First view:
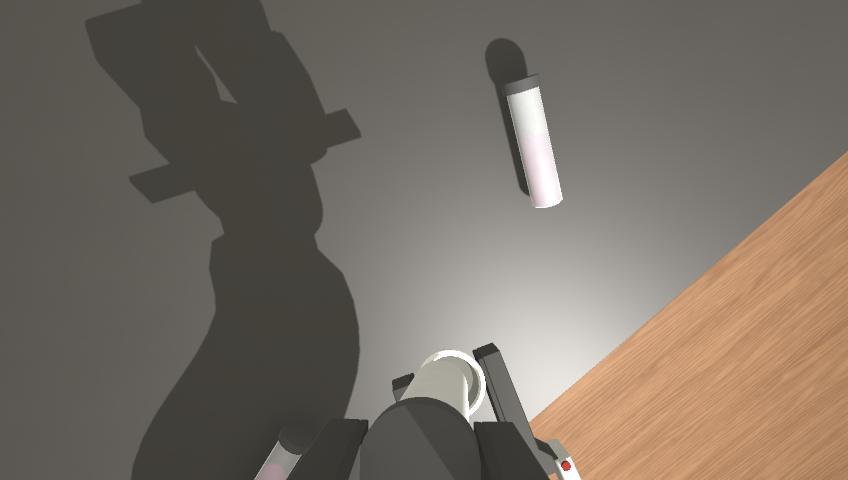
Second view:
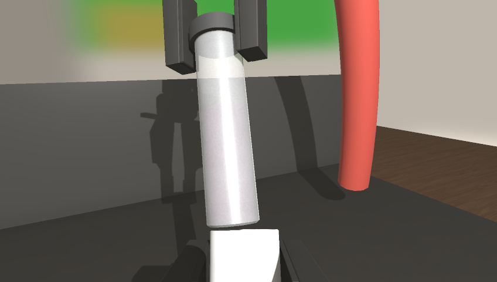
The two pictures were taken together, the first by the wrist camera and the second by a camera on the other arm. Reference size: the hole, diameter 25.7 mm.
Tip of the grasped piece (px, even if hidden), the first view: (440, 387)
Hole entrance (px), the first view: (450, 384)
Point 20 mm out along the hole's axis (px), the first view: (451, 388)
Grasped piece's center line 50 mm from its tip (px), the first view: (432, 415)
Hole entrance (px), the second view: (244, 229)
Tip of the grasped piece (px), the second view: (233, 224)
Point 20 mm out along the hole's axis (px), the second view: (243, 186)
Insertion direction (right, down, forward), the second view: [0.02, 0.96, -0.28]
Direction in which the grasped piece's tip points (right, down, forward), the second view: [0.10, 0.98, -0.19]
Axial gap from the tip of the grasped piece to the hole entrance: 2.6 mm
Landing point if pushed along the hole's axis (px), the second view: (233, 230)
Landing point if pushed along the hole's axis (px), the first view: (440, 387)
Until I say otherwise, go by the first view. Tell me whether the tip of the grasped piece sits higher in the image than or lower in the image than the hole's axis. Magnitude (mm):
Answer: Lower, 1.3 mm
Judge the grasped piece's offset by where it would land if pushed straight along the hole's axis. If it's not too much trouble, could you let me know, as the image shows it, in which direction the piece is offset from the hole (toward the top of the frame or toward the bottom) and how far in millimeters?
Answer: Toward the bottom of the frame, 1.3 mm
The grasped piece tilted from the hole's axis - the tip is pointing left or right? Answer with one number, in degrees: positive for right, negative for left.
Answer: 3
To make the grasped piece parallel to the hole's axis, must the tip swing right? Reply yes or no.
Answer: No
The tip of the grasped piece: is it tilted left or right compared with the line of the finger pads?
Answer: Right
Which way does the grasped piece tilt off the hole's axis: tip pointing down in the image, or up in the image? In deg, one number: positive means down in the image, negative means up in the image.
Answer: -6
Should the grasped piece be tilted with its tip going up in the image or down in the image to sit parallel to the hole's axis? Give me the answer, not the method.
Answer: Down
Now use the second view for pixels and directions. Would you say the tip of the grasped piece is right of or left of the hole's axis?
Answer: Left
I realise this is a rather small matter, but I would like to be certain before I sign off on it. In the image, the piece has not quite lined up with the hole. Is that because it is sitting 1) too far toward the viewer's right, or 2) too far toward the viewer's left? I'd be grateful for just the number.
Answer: 2
